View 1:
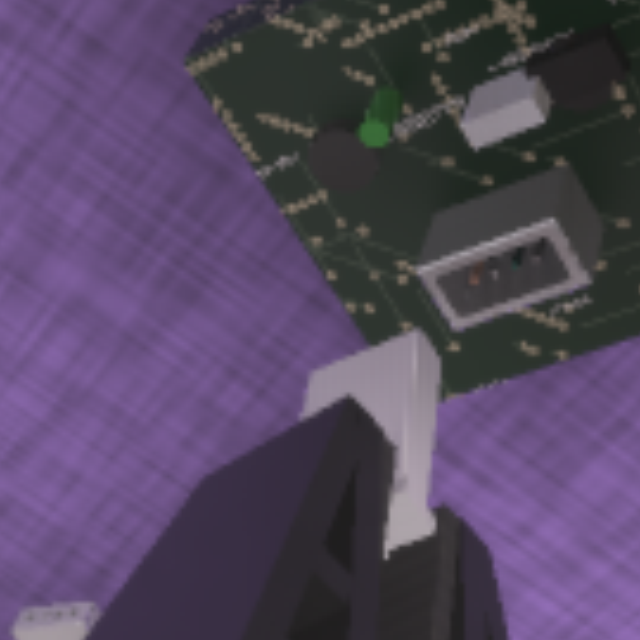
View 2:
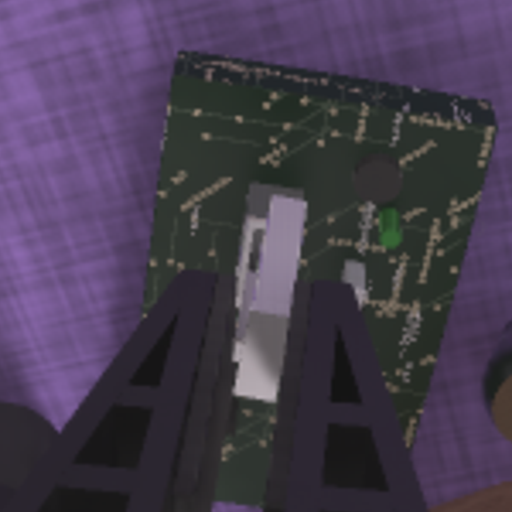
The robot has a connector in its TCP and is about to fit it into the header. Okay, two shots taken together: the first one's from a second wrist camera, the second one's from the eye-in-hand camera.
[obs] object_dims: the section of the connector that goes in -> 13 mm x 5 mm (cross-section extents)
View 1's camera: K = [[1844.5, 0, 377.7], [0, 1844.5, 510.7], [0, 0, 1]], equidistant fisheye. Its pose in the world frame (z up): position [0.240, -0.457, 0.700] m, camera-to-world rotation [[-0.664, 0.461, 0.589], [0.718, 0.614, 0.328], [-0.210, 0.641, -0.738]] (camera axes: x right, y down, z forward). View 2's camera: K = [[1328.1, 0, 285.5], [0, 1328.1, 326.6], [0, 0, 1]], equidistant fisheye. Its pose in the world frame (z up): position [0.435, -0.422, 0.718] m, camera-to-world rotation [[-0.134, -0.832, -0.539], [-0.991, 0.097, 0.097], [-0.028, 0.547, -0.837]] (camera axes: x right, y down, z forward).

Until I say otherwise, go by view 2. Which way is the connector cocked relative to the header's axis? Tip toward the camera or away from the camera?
Toward

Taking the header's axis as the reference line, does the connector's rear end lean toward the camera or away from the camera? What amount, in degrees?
Away, 7°

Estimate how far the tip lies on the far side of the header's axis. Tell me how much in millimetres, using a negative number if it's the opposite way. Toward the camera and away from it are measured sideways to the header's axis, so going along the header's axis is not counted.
-12

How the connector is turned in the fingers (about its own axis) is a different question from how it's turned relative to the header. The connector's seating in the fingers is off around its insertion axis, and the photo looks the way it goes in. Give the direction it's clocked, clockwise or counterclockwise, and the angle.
clockwise, 8°
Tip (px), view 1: (376, 367)
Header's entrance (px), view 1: (502, 278)
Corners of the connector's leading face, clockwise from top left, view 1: (309, 371), (420, 326), (443, 362), (333, 407)
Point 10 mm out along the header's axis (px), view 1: (486, 332)
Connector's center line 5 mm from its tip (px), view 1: (371, 395)
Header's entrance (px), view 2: (266, 268)
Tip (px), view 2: (282, 233)
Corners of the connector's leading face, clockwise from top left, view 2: (272, 193), (307, 200), (291, 272), (257, 265)
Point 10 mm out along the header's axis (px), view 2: (263, 302)
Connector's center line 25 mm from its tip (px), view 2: (264, 347)
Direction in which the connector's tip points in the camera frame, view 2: [0.09, -0.63, 0.77]
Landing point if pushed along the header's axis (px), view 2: (284, 198)
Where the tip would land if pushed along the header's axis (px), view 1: (397, 308)

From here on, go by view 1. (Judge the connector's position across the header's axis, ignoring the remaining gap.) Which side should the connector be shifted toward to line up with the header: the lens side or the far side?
the lens side

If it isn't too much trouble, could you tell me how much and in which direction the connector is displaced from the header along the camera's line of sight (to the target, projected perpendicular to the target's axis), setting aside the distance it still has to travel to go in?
8 mm away from the camera

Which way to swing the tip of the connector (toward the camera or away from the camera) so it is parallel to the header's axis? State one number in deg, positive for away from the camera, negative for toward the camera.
-3
